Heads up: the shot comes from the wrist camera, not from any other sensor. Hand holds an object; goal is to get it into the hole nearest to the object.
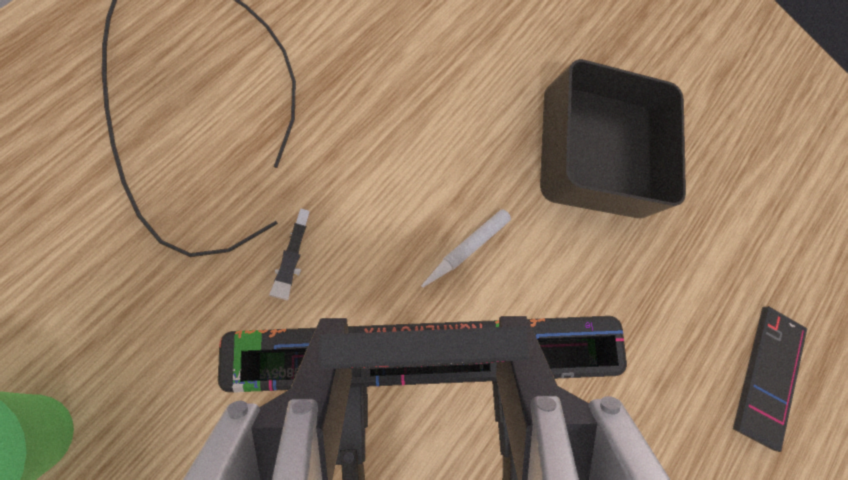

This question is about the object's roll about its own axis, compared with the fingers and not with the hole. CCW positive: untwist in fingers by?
-2°
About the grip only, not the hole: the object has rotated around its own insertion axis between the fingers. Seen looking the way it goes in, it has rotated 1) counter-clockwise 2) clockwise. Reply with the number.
1
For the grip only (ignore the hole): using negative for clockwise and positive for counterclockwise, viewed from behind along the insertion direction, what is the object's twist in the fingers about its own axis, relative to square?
2°
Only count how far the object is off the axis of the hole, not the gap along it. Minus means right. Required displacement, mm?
-2.7 mm
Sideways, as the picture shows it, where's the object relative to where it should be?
Too far left
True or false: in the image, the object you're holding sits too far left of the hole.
True
